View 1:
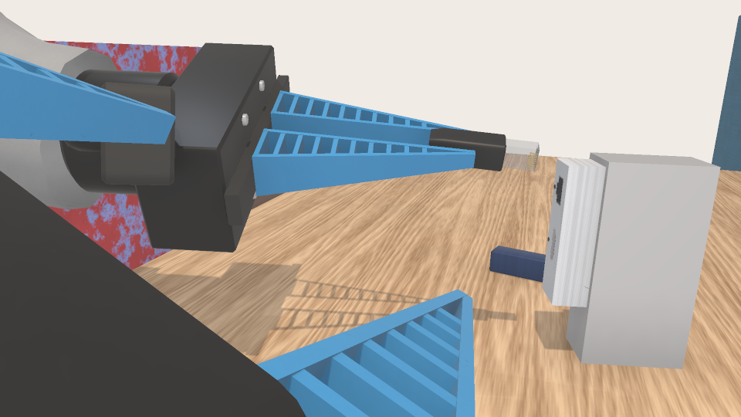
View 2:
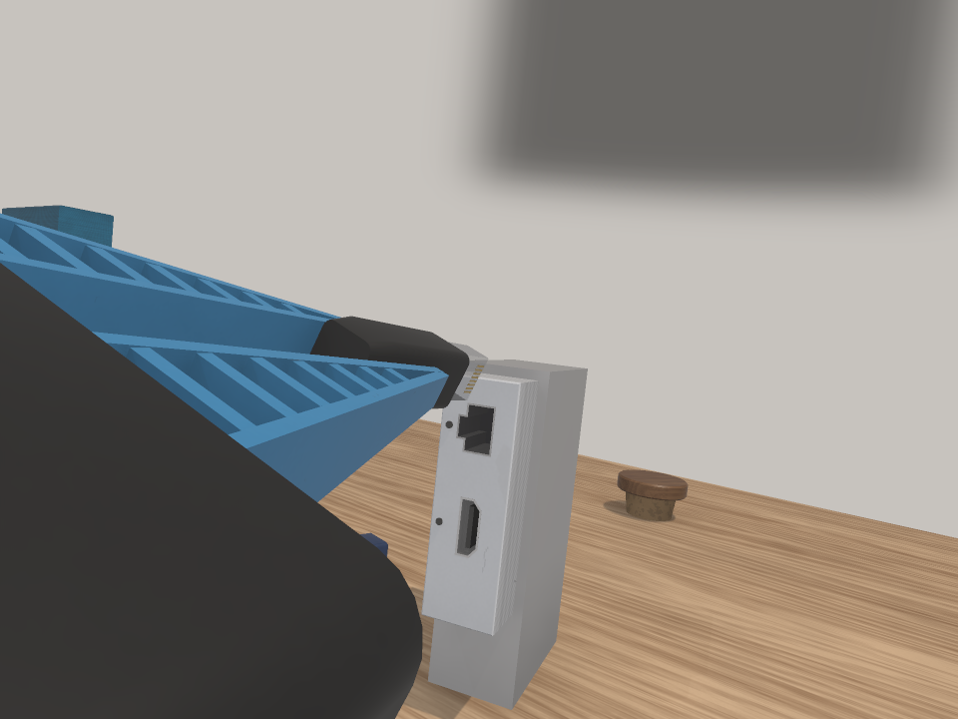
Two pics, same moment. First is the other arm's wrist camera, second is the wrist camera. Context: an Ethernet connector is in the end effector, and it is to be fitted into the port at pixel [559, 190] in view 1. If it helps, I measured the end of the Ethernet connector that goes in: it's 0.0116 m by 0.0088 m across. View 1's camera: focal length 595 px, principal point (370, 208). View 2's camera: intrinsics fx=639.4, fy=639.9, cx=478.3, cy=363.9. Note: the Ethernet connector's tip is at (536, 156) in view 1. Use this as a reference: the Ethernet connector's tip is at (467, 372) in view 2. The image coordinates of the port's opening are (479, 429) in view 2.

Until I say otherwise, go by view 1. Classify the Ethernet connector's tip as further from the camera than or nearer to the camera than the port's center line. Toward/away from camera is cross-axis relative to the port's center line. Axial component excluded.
nearer

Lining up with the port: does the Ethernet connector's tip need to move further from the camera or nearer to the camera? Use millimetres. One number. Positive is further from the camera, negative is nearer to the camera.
3.0

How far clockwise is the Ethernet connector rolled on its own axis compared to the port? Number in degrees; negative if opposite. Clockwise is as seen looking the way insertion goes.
22

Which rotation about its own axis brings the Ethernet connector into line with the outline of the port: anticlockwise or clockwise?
anticlockwise

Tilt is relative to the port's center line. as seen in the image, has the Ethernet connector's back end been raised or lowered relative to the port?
it's been raised.

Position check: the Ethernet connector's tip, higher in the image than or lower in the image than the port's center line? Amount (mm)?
higher, 15.0 mm

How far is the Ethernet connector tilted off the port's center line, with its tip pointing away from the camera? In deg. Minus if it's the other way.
-4

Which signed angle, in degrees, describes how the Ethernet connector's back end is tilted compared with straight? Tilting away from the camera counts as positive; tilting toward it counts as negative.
+4°
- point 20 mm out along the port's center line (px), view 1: (516, 188)
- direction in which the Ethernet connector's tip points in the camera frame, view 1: [0.99, 0.13, -0.10]
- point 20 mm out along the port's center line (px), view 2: (446, 438)
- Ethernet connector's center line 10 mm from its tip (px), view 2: (447, 371)
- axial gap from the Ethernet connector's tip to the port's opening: 12.3 mm
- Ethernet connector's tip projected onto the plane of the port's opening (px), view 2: (486, 371)
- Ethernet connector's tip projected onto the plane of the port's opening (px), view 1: (563, 158)
